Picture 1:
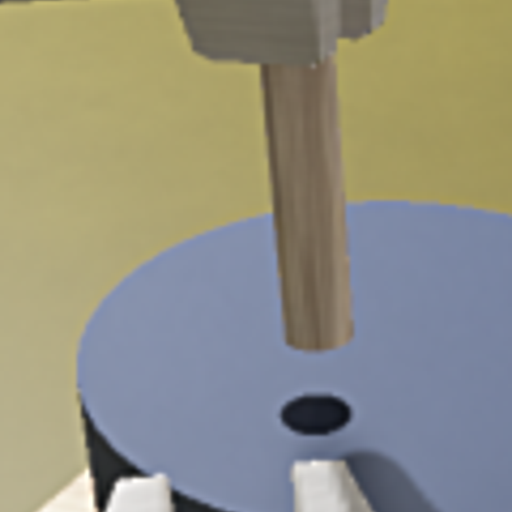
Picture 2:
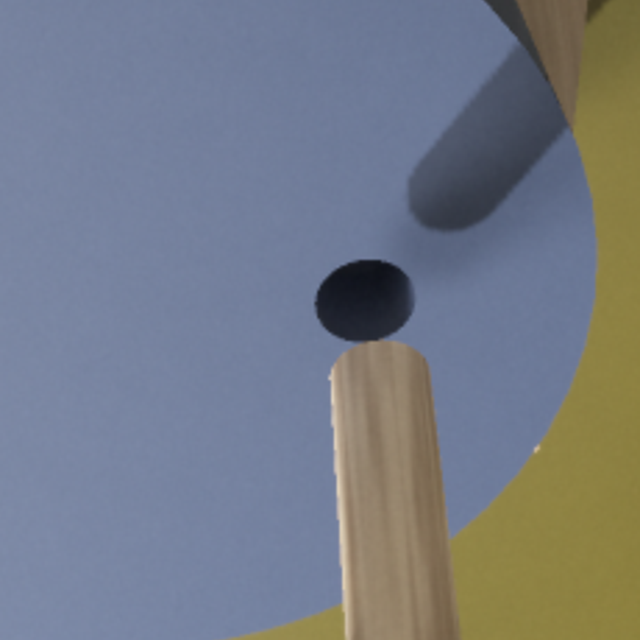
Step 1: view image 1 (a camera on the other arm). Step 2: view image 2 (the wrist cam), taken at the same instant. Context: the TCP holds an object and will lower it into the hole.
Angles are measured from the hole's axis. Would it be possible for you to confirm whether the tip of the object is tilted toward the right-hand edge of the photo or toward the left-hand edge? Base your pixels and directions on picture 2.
It is tilted toward the right-hand edge.

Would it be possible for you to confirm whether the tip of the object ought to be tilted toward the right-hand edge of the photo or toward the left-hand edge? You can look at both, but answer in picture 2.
It ought to be tilted toward the left-hand edge.

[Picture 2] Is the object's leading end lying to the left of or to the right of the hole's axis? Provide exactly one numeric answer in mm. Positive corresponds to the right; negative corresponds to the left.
-0.2

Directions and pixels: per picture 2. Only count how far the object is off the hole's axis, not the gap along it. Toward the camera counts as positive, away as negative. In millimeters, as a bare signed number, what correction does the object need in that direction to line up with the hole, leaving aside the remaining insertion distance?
-0.6

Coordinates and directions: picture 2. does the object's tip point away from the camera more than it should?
no

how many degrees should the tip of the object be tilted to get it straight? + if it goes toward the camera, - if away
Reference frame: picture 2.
-5°

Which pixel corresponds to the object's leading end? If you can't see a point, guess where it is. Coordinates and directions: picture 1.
(319, 336)

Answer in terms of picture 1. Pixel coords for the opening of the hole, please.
(316, 414)

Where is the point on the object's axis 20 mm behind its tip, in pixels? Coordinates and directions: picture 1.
(306, 180)

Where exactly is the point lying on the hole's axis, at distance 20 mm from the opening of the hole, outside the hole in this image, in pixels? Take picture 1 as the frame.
(312, 276)

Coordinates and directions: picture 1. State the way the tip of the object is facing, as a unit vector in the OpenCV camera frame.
[0.06, 0.90, 0.43]

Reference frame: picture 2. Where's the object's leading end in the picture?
(380, 377)

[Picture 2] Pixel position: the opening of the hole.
(365, 301)

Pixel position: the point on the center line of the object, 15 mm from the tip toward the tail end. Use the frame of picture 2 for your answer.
(392, 509)

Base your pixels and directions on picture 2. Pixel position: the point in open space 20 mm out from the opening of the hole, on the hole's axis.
(398, 446)

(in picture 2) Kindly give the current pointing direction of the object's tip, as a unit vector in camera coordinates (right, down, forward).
[-0.13, -0.75, 0.65]

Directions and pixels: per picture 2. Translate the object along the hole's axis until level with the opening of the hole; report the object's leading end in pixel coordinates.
(362, 296)

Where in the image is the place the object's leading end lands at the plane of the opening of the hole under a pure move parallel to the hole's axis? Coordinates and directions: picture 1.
(321, 414)

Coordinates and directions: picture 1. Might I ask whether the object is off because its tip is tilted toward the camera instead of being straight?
Yes

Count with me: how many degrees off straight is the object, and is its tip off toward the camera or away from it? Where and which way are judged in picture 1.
7 degrees, toward the camera.
